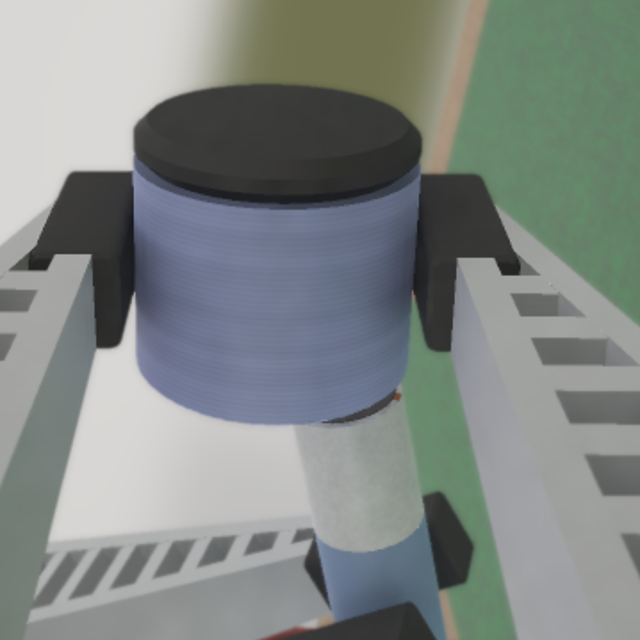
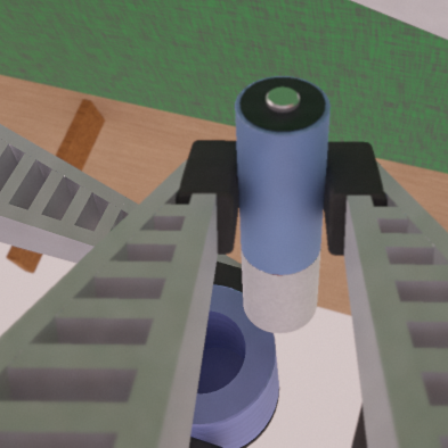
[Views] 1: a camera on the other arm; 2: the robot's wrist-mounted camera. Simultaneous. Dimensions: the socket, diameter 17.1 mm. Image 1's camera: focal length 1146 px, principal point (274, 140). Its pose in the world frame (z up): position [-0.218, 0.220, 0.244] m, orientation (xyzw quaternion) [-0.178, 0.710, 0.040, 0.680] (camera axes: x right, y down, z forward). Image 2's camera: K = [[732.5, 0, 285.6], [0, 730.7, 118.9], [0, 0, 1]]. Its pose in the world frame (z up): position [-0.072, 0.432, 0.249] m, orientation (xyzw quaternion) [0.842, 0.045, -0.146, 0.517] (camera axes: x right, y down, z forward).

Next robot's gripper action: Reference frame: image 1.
Swing the held cell's back end 12 degrees left, pivoting on its leading end. Move the held cell 9 mm left and 14 mm to the near side. Then slide it straight in.
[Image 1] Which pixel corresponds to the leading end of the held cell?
(344, 394)
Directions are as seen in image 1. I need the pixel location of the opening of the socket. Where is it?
(271, 354)
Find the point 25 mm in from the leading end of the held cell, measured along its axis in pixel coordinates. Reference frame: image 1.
(377, 563)
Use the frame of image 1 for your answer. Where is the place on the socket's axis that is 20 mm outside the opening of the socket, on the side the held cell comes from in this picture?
(267, 510)
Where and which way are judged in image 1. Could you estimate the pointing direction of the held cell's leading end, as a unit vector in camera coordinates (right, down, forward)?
[-0.19, -0.94, -0.27]
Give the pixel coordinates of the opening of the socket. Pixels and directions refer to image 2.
(203, 350)
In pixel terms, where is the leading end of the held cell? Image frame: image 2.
(280, 302)
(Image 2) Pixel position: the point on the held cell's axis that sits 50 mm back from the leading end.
(282, 103)
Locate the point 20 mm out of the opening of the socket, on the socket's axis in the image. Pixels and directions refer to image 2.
(191, 312)
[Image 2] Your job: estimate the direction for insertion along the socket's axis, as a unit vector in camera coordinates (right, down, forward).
[0.02, 0.60, 0.80]
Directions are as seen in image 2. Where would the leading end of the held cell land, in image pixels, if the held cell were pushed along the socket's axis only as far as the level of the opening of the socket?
(282, 327)
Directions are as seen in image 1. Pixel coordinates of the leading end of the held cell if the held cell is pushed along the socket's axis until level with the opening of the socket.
(349, 300)
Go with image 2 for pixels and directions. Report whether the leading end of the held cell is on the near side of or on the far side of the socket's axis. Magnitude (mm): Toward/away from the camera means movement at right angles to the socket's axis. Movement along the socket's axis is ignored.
far side, 1 mm
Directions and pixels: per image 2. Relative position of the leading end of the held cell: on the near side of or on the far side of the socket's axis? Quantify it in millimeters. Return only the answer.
far side, 1 mm
